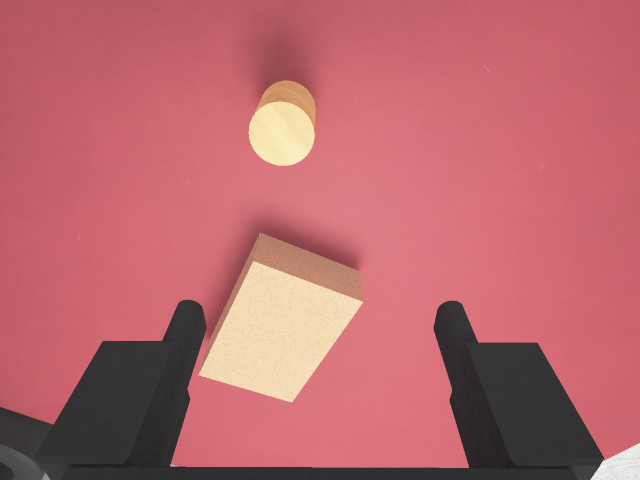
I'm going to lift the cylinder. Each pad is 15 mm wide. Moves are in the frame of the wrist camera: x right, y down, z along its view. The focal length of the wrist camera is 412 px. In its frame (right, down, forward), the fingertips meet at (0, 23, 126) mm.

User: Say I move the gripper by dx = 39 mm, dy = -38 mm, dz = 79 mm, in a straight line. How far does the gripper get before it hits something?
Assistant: All the way

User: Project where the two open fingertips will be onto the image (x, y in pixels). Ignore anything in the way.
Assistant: (328, 208) and (469, 209)

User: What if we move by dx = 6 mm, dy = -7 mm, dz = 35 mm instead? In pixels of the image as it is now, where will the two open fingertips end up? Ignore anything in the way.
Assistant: (246, 281) and (425, 282)

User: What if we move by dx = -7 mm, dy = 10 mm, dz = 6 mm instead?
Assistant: (190, 341) and (407, 341)

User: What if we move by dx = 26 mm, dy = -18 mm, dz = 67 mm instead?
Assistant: (301, 251) and (451, 252)

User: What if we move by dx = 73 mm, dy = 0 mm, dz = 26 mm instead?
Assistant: (421, 302) and (611, 302)

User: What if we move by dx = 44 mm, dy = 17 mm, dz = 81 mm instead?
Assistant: (338, 319) and (477, 319)

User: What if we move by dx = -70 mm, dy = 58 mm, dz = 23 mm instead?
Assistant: (32, 462) and (224, 463)
